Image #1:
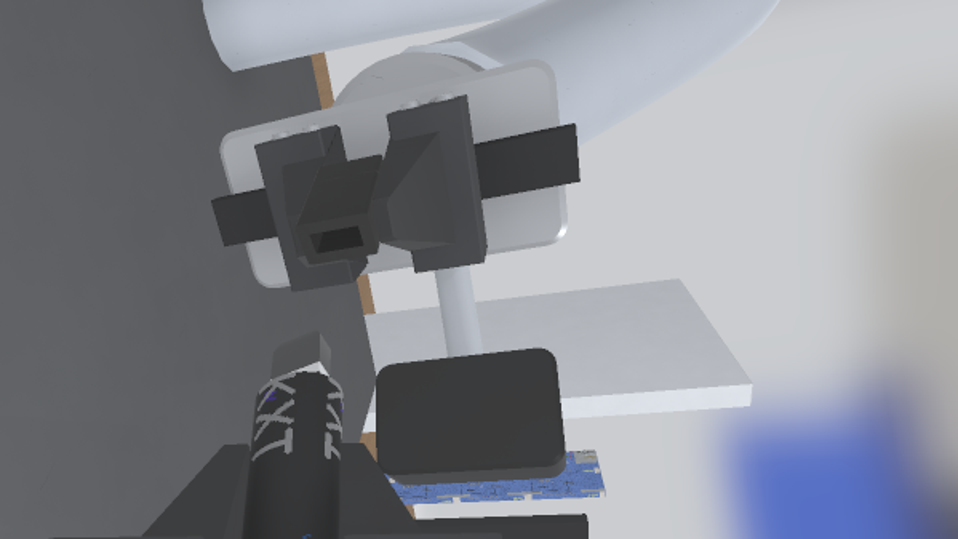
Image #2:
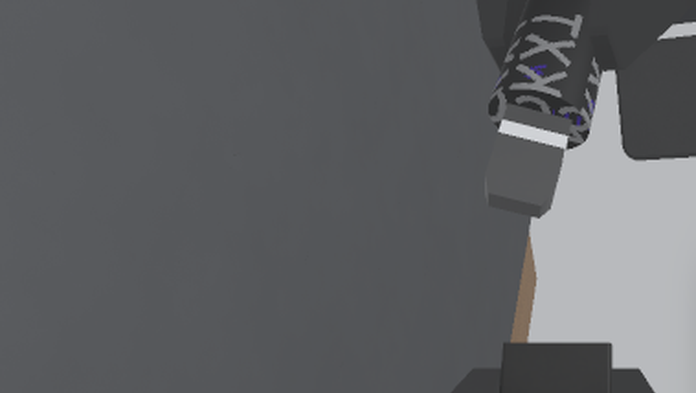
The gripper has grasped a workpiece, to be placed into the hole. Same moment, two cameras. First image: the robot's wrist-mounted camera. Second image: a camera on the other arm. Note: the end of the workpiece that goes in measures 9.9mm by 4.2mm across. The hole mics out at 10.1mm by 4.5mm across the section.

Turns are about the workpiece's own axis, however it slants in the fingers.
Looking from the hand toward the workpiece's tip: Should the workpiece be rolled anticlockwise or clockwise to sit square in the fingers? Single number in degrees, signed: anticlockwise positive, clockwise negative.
-26

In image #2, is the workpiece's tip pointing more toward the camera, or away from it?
Toward

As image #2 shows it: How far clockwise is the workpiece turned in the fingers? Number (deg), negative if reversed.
26

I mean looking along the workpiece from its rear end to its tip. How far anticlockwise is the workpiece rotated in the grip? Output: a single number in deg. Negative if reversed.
26

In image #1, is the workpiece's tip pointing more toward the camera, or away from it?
Away

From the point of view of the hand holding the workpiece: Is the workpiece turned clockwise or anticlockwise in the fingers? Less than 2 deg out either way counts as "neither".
Anticlockwise
